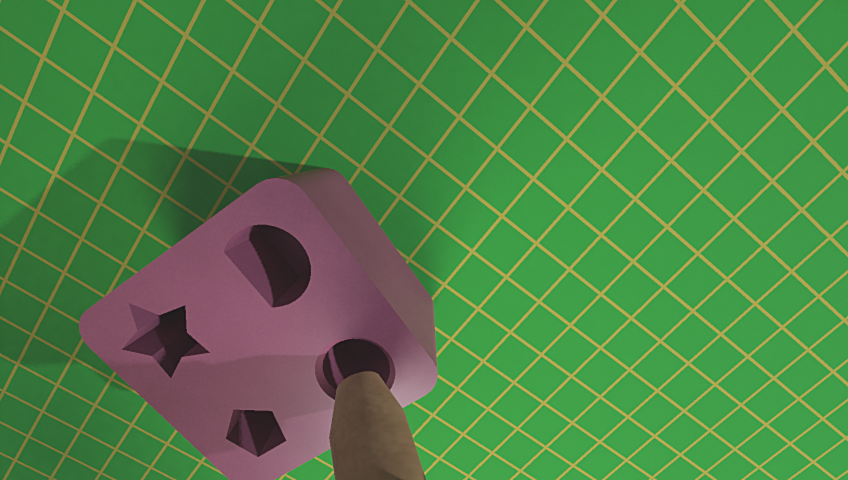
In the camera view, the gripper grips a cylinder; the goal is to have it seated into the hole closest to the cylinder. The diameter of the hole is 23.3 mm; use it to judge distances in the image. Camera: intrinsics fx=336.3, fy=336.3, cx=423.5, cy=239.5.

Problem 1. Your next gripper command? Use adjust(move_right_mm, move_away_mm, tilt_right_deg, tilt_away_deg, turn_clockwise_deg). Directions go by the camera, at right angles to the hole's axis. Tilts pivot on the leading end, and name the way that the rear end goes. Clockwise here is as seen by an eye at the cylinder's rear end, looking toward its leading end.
adjust(-2.4, -0.5, -26, -17, 0)
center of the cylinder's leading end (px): (358, 384)
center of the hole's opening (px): (355, 372)
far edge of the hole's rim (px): (347, 399)
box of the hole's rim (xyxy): [320, 342, 389, 400]
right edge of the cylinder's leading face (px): (379, 381)
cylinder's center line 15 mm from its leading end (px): (369, 431)
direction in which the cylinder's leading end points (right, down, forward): [-0.35, -0.60, 0.72]
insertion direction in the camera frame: [0.00, -0.27, 0.96]
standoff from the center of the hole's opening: 4.7 mm
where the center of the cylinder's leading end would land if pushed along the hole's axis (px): (361, 375)
